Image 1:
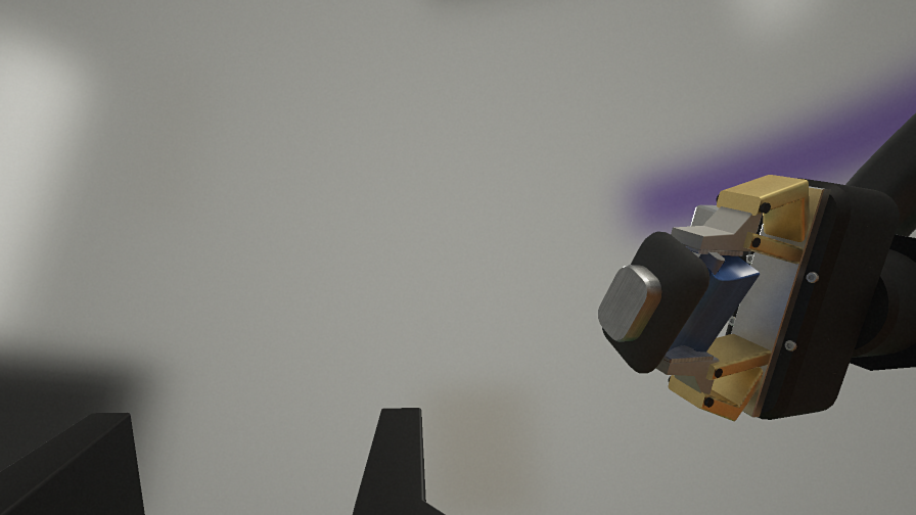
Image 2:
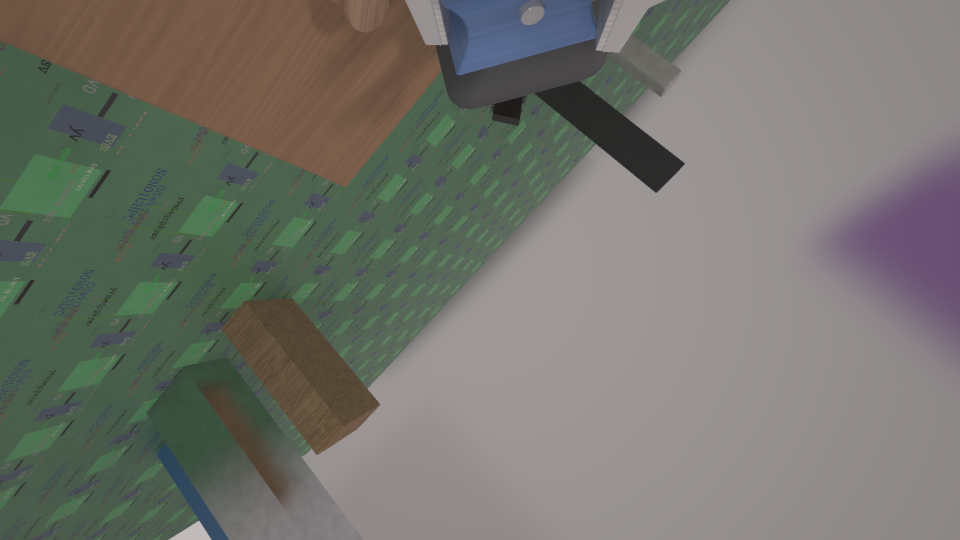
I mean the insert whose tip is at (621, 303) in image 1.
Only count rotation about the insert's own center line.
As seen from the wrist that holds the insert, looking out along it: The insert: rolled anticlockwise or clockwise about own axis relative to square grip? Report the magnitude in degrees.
Anticlockwise, 19°
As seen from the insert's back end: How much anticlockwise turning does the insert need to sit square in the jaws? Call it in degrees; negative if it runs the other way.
-19
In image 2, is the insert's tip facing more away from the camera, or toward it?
Away
